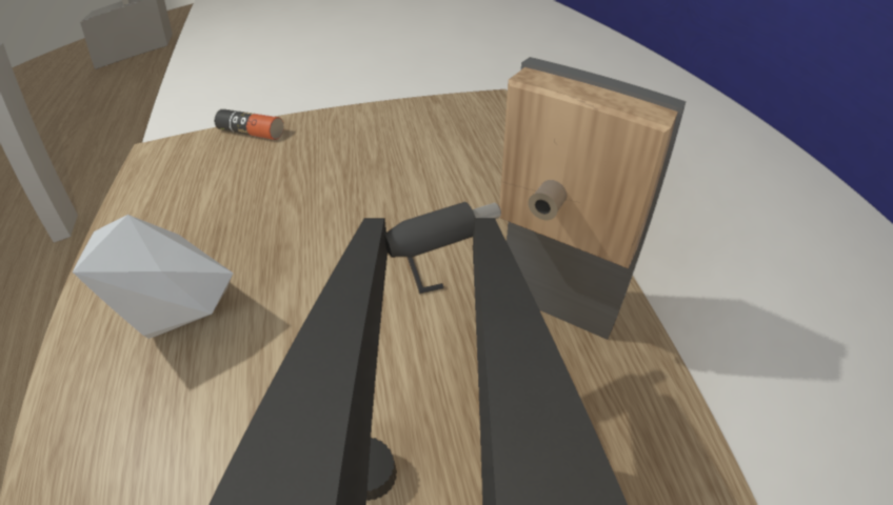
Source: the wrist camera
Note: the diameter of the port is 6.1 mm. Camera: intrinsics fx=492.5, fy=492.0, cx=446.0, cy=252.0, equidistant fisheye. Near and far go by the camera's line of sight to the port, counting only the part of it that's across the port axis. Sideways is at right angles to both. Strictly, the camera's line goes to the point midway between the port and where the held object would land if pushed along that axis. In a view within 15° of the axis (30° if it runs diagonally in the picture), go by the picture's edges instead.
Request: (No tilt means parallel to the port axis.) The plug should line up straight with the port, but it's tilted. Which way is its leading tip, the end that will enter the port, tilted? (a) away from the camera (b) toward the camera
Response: b

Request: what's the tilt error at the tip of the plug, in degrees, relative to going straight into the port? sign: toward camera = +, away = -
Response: +17°

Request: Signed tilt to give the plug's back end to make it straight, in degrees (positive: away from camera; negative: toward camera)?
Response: -17°

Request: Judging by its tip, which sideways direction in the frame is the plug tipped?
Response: Right

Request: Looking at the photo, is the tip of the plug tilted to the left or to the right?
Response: To the right.

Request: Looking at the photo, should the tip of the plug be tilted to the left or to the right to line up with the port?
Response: To the left.

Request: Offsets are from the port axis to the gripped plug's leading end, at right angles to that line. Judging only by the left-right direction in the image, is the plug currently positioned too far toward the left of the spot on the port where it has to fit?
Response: Yes

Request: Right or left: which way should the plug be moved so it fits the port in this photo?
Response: right

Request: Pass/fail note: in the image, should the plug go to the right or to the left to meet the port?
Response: To the right
